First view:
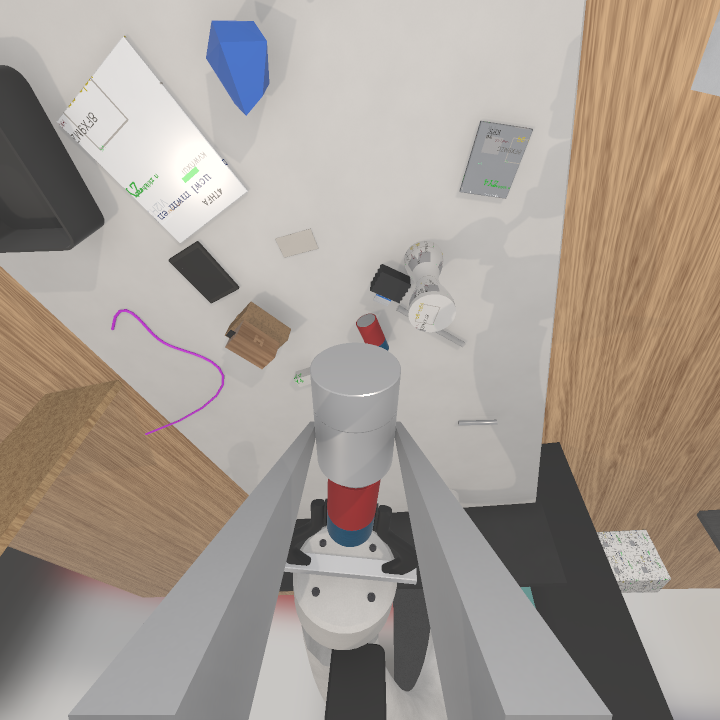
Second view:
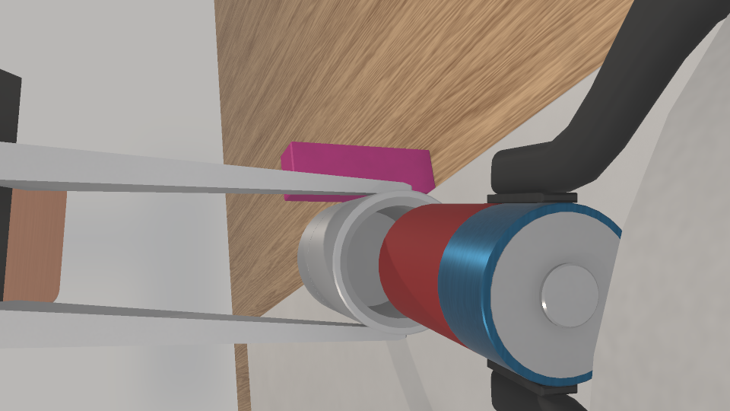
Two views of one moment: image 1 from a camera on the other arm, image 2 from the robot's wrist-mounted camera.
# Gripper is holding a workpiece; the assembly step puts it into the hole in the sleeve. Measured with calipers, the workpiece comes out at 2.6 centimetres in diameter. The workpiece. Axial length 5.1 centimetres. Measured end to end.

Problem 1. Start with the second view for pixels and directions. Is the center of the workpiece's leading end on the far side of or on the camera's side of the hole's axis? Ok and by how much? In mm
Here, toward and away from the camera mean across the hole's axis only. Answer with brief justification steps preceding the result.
The second view: leading end at (435, 263), hole at (404, 261)
The first view: leading end at (355, 466), hole at (355, 455)
Let g be the gap along the axis, d the offset away from the second view's camera, and s the offset downward in the second view
s ≈ -0.2 mm
In the second view it looks 6.8 mm out along the axis: 0.32 g + 0.95 d = 6.8
In the first view it looks 5.2 mm out along the axis: 0.64 g - 0.76 d + 0.03 s = 5.2
Solving: g = 11.9 mm, d = 3.2 mm
Answer: far side, 3.2 mm
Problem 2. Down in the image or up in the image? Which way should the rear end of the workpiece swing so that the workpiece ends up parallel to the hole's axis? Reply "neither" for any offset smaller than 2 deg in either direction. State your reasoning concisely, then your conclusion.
Leading end at (435, 263)
50 mm back along its center line: (566, 294)
If it were straight, that would be at (566, 275)
The difference has a component of 19.6 px down in the image
At about 7.14 px/mm, that's 19.6 / 7.14 = 2.7 mm
Its rear end leans asin(2.7 / 50) = 3° that way, so its leading end points up in the image
Answer: up
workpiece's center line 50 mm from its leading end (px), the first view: (349, 524)
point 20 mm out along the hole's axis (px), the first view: (354, 482)
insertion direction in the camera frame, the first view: [0.01, -0.82, -0.57]
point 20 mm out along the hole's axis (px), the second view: (435, 264)
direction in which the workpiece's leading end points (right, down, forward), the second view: [-0.26, 0.00, 0.96]
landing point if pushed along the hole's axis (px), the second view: (416, 262)
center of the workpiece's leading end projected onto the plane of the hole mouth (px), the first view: (355, 450)
